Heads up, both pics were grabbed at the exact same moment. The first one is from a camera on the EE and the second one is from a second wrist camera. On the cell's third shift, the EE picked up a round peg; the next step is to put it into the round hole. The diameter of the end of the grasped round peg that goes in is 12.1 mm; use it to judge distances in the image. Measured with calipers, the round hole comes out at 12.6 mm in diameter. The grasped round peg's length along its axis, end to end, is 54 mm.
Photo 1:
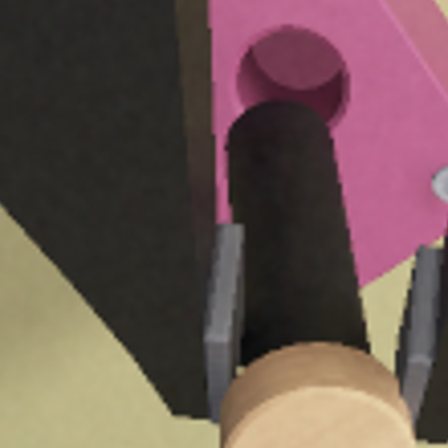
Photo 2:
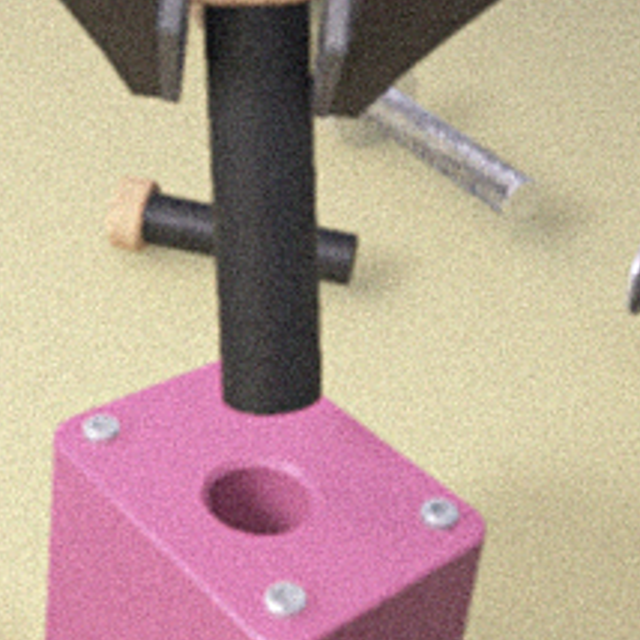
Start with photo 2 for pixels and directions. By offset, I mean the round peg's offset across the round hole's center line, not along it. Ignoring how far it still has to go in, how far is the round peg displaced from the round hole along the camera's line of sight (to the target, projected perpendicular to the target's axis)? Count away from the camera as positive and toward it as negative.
+3.8 mm
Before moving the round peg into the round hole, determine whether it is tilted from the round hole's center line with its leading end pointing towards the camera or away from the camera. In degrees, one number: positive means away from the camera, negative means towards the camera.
-11
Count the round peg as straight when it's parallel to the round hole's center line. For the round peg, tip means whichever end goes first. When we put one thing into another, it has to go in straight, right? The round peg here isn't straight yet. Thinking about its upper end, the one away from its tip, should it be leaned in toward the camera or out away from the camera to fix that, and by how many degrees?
In toward the camera, 11 degrees.
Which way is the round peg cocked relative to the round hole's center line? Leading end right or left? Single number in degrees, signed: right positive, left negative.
9
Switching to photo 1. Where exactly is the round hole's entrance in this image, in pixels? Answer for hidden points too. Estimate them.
(289, 86)
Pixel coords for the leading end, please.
(279, 148)
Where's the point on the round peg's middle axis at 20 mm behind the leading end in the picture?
(292, 247)
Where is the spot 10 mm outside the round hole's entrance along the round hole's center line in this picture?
(284, 110)
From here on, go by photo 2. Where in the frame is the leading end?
(272, 394)
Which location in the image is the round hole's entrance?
(260, 494)
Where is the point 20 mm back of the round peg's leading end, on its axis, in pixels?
(265, 232)
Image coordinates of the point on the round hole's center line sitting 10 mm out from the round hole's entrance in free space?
(269, 426)
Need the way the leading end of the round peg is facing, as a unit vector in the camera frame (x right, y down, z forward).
[0.02, 0.98, 0.21]
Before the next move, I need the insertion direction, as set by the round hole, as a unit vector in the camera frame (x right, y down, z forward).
[-0.13, 0.91, 0.39]
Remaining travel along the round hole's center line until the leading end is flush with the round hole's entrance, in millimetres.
11.8 mm
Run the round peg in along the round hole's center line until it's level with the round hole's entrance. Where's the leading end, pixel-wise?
(262, 474)
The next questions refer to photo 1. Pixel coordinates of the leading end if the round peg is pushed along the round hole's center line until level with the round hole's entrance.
(286, 118)
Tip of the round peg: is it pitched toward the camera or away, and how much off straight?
Toward, 10°
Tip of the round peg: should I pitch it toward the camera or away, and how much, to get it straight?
Away, 10°
